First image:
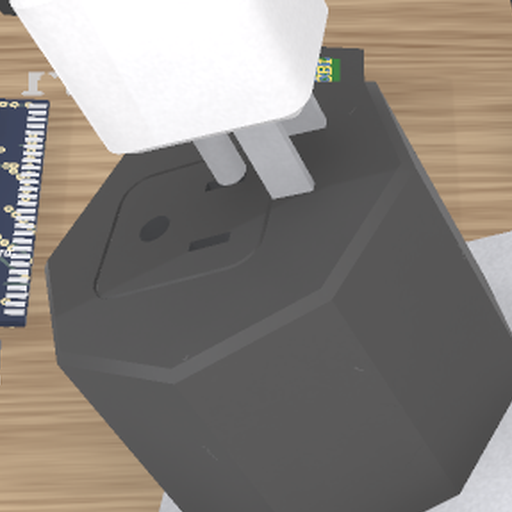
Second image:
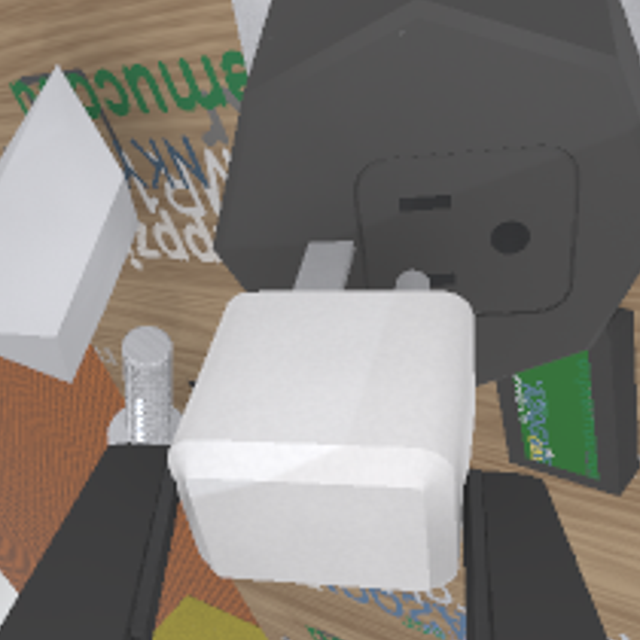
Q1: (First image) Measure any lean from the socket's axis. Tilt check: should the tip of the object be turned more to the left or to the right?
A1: right

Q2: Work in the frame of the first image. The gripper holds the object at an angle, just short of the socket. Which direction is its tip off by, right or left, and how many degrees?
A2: Left, 2 degrees

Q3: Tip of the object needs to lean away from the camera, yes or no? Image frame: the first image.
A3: No

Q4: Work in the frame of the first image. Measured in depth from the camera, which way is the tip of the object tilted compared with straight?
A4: Away from the camera

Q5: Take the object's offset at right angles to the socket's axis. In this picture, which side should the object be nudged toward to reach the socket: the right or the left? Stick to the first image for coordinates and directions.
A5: It should be nudged toward the left.

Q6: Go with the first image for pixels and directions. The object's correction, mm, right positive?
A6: -14.0 mm

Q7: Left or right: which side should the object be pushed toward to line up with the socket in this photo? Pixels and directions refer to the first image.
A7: left
